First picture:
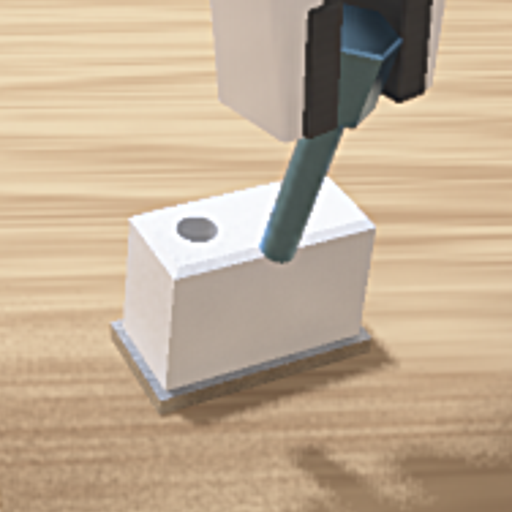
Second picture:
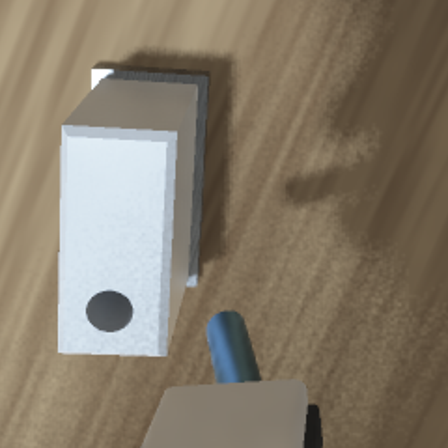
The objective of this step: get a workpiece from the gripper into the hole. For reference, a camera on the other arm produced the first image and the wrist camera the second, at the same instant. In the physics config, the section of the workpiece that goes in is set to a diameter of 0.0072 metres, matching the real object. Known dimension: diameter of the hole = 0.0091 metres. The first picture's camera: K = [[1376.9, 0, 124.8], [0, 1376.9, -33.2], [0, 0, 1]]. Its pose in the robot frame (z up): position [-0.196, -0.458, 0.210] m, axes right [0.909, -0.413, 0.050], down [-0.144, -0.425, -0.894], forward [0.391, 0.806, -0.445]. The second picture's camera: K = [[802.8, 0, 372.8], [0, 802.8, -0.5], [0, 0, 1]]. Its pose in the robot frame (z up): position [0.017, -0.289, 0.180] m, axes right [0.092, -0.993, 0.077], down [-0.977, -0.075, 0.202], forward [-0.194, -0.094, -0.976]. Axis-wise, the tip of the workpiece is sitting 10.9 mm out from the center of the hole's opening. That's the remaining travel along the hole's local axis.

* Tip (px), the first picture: [277, 248]
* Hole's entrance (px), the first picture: [197, 229]
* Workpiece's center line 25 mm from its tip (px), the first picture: [311, 158]
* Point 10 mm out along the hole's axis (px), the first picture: [200, 189]
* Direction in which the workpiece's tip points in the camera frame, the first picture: [-0.18, 0.78, 0.60]
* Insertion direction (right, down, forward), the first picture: [-0.05, 0.89, 0.45]
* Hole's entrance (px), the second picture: [109, 311]
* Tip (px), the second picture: [225, 328]
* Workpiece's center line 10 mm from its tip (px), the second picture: [233, 360]
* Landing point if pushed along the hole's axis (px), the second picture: [231, 295]
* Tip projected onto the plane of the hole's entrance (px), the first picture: [271, 293]

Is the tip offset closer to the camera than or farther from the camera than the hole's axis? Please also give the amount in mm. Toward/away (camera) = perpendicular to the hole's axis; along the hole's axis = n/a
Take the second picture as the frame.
9.4 mm closer

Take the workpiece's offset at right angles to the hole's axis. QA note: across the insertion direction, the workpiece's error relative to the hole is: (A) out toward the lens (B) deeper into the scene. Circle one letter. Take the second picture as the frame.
A

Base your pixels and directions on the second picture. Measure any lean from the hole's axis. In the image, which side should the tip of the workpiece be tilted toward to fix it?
Right

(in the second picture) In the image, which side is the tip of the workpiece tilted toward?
Left

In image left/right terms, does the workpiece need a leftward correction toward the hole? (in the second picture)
Yes

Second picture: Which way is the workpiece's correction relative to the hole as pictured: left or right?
Left

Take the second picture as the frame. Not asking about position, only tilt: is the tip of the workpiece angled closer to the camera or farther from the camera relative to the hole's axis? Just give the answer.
Farther

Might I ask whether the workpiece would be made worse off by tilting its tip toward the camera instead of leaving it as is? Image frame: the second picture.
No
